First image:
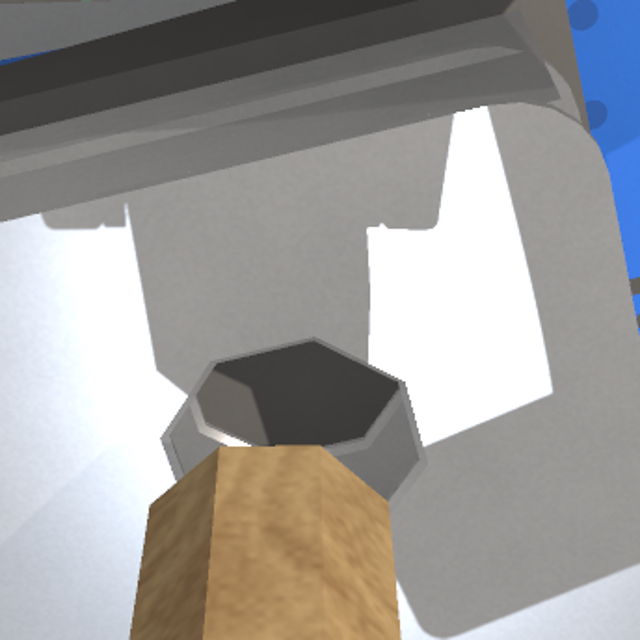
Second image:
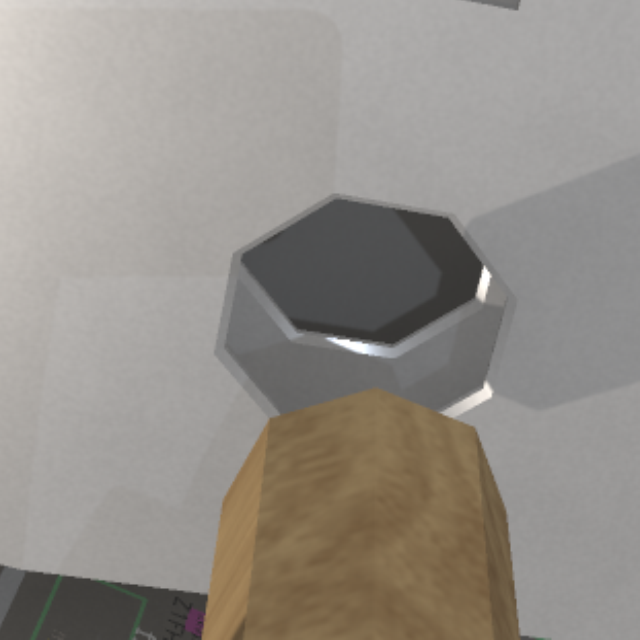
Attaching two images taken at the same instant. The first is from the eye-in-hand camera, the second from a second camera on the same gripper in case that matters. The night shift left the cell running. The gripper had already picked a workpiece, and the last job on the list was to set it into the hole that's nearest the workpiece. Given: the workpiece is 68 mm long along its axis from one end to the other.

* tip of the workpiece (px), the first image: (269, 542)
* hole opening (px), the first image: (295, 451)
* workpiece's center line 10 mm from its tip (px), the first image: (267, 610)
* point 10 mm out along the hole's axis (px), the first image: (295, 504)
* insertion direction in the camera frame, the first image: [-0.06, -0.40, 0.92]
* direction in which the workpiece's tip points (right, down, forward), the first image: [-0.06, -0.40, 0.92]
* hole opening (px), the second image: (365, 327)
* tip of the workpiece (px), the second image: (366, 505)
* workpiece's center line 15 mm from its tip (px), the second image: (363, 620)
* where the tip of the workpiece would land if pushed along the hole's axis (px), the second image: (368, 370)
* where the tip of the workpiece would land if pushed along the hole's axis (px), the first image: (273, 418)
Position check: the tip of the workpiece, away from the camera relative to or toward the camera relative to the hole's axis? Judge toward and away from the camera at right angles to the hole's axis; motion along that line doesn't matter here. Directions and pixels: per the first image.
toward
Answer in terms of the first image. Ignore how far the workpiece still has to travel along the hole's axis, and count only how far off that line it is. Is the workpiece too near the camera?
Yes
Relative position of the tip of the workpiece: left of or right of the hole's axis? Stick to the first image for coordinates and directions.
left
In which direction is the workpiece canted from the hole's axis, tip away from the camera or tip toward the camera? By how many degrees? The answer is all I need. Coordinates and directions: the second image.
0°
